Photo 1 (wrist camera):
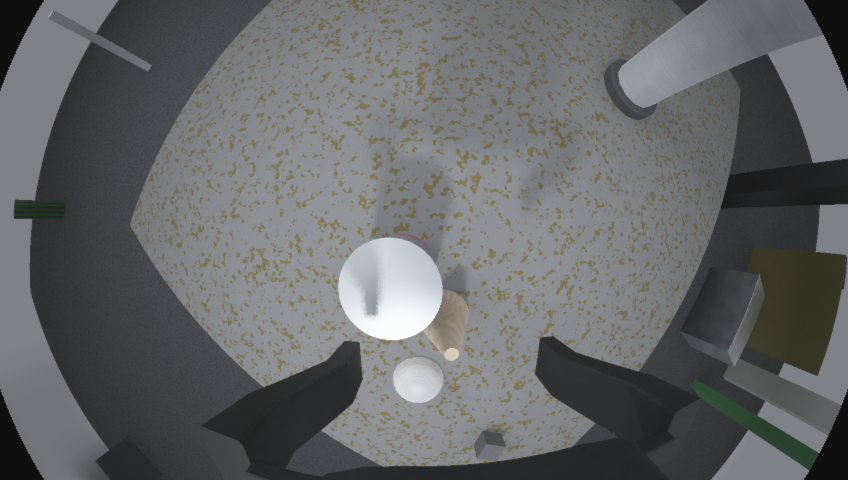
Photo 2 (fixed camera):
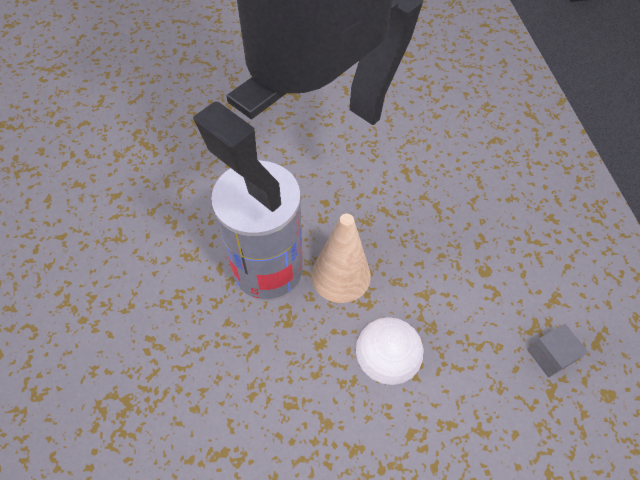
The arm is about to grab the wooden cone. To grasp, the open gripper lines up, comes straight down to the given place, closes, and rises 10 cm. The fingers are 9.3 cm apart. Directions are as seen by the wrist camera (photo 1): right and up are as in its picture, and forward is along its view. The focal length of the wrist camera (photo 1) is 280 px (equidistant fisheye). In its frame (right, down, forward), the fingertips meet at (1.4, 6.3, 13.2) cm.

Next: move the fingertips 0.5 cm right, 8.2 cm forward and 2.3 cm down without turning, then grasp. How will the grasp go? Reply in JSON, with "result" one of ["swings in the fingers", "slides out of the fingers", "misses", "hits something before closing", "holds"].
{"result": "holds"}

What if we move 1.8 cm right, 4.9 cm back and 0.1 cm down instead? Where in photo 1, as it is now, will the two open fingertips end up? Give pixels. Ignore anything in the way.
(384, 420) and (615, 394)

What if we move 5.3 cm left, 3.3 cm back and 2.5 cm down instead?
(251, 418) and (441, 442)
